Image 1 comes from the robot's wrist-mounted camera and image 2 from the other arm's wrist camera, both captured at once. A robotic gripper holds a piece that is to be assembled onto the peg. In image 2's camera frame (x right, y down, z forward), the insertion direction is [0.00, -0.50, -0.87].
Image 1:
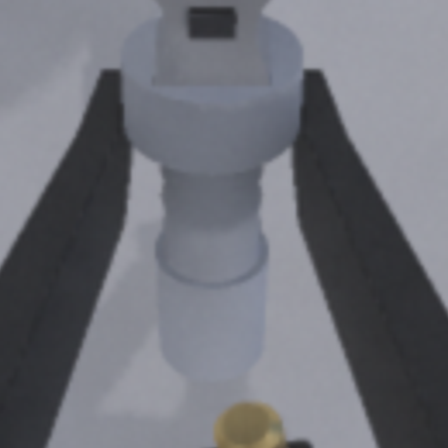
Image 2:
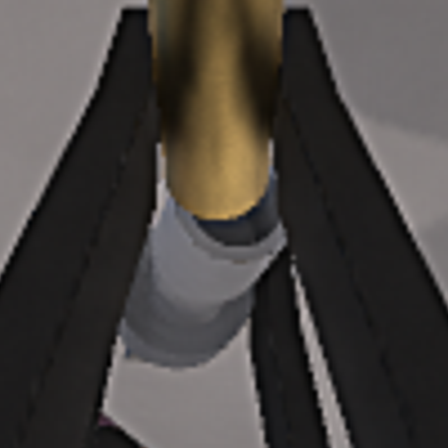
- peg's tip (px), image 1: (246, 424)
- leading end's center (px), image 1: (211, 342)
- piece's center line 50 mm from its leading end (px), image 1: (211, 112)
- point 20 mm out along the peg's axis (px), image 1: (228, 364)
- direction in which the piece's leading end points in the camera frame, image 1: [-0.02, 0.82, 0.57]
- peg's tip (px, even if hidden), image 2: (216, 177)
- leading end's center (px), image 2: (236, 202)
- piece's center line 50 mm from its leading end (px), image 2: (183, 289)
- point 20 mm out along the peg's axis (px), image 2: (216, 233)
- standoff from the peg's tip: 20.2 mm
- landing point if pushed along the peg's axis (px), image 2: (238, 142)
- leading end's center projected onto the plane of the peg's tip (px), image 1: (230, 404)
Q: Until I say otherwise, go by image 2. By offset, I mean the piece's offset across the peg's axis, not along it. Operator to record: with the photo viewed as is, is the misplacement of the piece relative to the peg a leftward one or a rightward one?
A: Rightward
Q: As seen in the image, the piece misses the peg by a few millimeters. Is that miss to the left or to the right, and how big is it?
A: To the right, 2.8 mm
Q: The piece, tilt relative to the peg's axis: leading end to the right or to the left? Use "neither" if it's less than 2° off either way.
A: right
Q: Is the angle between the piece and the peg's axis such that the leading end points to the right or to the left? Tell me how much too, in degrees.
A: right, 10°
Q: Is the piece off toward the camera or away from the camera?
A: away from the camera
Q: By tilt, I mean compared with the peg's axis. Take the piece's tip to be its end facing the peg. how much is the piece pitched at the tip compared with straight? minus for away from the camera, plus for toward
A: +4°
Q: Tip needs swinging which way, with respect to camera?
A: Away from the camera.
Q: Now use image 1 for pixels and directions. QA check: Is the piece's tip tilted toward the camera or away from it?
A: The tip is tilted 2° toward the camera.
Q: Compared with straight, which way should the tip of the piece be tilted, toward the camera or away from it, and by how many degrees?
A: Away from the camera, 2°
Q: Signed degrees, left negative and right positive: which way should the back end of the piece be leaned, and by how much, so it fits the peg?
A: -11°
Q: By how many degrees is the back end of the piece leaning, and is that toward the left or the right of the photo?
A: 11°, toward the right.
